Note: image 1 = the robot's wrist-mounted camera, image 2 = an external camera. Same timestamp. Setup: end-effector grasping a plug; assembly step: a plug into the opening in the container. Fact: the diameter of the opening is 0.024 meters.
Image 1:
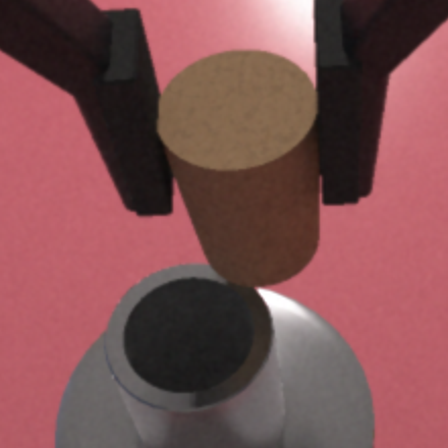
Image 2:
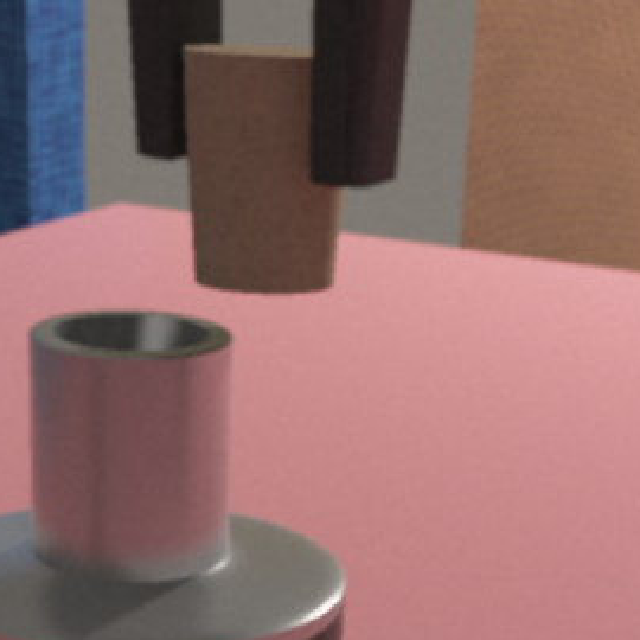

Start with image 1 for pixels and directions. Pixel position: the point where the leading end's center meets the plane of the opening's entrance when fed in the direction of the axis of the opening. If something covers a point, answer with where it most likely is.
(264, 260)
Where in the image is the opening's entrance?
(188, 333)
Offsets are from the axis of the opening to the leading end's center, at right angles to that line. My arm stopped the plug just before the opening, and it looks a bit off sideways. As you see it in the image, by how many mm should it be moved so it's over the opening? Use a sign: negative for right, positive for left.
+16.3 mm
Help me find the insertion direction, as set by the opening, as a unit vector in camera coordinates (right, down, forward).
[0.07, 0.50, 0.86]
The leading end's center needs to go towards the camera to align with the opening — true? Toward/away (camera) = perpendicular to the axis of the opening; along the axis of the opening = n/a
yes
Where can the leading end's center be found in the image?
(260, 238)
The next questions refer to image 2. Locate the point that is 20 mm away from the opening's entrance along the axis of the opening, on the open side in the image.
(132, 197)
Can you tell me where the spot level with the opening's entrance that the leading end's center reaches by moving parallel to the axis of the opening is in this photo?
(262, 330)
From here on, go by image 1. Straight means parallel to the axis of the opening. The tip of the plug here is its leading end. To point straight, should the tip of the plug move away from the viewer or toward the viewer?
away
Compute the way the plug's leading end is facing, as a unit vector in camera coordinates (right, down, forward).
[0.10, 0.53, 0.84]
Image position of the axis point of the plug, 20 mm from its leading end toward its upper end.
(247, 165)
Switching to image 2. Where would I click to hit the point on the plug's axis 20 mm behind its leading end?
(267, 147)
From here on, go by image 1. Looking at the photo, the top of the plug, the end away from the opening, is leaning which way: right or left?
left
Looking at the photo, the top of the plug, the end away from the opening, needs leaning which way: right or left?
right
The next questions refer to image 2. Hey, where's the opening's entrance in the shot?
(131, 331)
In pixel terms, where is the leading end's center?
(264, 282)
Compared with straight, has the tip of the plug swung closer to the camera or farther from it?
closer
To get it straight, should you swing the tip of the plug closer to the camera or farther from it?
farther
